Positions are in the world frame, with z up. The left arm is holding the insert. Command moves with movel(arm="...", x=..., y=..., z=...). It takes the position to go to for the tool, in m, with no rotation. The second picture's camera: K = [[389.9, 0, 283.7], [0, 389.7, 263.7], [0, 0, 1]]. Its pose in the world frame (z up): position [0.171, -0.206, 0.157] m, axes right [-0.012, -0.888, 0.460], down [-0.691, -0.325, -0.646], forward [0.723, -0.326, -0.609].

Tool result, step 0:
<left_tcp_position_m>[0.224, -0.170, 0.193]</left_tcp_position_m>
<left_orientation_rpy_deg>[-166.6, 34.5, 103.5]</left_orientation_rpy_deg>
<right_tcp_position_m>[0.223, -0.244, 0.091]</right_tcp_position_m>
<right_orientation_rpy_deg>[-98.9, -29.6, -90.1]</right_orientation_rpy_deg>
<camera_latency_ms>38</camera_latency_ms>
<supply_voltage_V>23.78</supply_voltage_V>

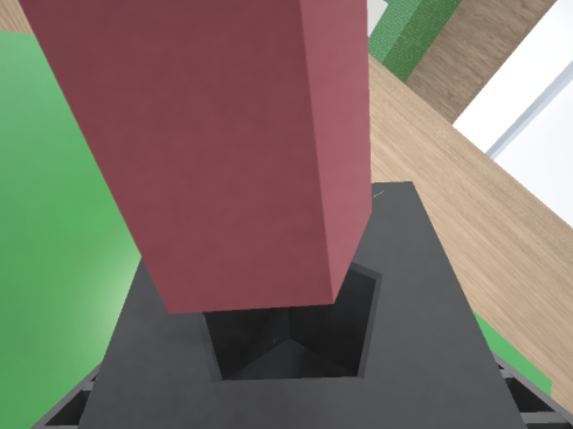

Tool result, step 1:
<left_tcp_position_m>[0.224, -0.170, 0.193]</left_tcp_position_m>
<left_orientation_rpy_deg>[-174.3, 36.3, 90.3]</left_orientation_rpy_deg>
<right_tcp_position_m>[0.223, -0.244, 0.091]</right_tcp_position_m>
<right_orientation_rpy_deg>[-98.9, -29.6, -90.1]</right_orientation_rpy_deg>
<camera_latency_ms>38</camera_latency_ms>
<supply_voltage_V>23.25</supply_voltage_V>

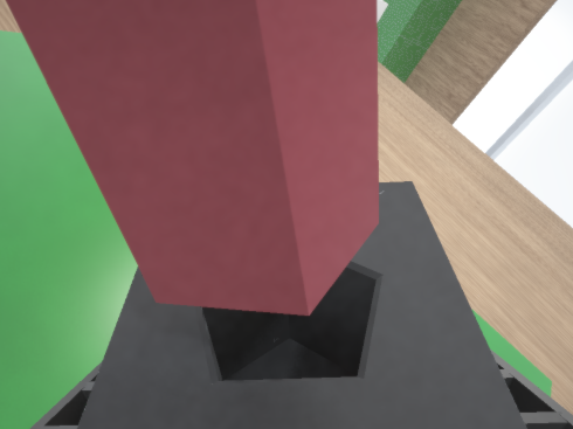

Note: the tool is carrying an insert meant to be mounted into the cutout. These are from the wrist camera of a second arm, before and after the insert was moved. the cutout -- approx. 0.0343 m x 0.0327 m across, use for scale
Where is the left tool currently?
[0.224, -0.170, 0.193]
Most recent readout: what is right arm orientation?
[-98.9, -29.6, -90.1]
